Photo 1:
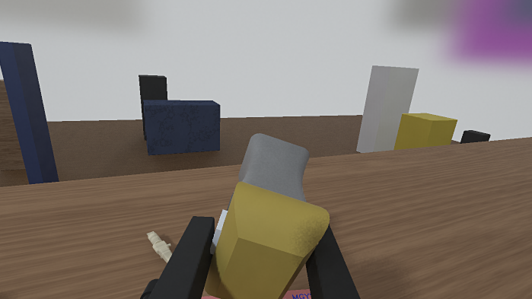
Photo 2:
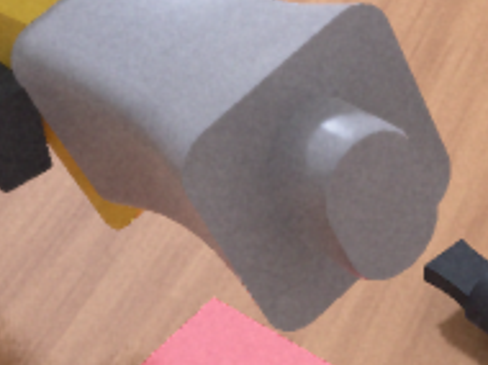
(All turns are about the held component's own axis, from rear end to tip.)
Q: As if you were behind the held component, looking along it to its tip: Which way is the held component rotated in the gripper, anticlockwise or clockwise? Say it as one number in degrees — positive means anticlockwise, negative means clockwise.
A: -15
